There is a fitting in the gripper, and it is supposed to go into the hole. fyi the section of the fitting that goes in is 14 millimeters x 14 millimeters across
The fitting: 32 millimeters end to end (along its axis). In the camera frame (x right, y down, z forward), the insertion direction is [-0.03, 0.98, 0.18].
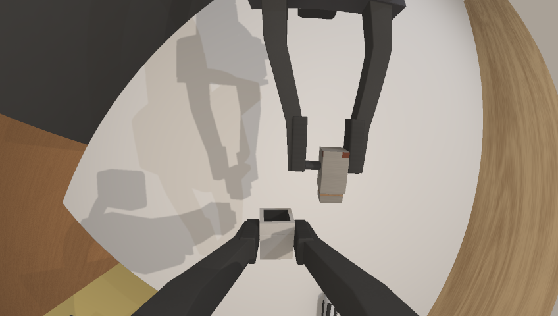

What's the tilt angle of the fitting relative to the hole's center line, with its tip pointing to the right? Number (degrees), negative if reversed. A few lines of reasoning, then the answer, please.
Tip at (329, 198)
30 mm back along its center line: (333, 152)
If it were straight, that would be at (333, 152)
The difference has a component of 0.0 px to the right
At about 1.63 px/mm, that's 0.0 / 1.63 = 0.0 mm
Its back end leans asin(0.0 / 30) = 0° that way
Final answer: 0
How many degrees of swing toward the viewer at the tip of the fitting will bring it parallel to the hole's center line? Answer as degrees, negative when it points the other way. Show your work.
If it were straight, the fitting would be seen about 68° from end-on
It's seen about 68° from end-on
Its back end leans 68 - 68 = 0°
Final answer: 0
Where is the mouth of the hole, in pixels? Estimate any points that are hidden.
(276, 215)
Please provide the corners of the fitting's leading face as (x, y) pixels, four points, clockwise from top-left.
(317, 194), (337, 195), (341, 203), (319, 202)
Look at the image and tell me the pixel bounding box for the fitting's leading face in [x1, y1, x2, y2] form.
[317, 194, 341, 203]
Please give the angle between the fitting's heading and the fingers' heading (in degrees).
0 degrees
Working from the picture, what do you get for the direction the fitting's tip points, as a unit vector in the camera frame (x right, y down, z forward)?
[-0.03, 0.98, 0.18]
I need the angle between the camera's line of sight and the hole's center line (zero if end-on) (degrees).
63 degrees
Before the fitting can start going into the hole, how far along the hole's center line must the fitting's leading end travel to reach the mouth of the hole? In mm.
11.8 mm
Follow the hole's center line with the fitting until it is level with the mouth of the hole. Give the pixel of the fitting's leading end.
(327, 215)
